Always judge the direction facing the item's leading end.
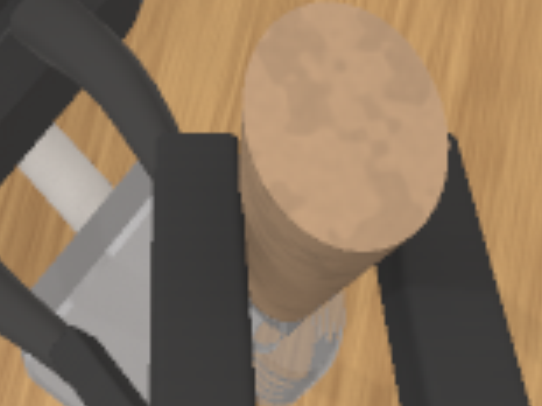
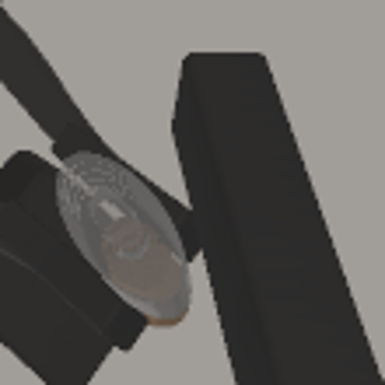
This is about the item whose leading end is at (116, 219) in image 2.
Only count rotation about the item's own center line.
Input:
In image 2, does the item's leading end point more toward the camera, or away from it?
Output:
toward
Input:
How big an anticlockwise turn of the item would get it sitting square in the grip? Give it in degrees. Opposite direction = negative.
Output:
11.0
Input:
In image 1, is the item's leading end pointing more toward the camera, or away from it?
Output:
away
